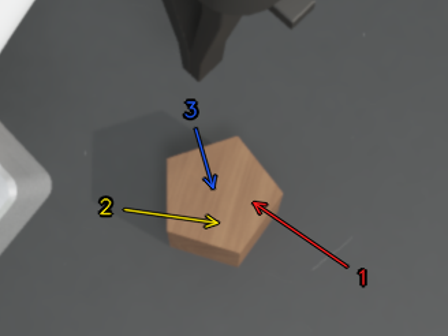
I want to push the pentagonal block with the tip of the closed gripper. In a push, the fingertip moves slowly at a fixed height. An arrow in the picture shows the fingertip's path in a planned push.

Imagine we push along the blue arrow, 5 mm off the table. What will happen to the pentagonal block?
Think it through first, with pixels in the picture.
The push goes from (195, 128) to (213, 187).
In the picture, it goes mostly down.
The center of mass is at (218, 203). Projected to the push's height, it's at (218, 209).
The push's line passes through the center of mass.
Pushing down, through the center of mass, slides it with almost no turn.
Answer: It slides along with almost no turn.
